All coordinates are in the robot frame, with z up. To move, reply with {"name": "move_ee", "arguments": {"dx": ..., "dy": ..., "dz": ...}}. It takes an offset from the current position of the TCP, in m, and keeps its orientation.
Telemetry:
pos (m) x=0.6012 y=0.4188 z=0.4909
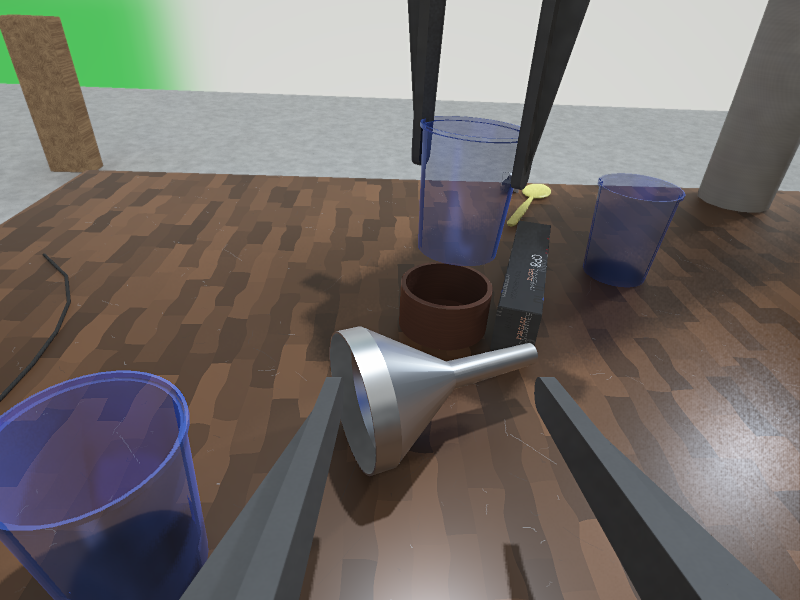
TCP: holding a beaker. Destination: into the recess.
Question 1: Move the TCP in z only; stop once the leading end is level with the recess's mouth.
{"name": "move_ee", "arguments": {"dx": 0.0000, "dy": 0.0000, "dz": -0.0217}}

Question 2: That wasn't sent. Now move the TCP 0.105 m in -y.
{"name": "move_ee", "arguments": {"dx": 0.0000, "dy": -0.1050, "dz": 0.0000}}
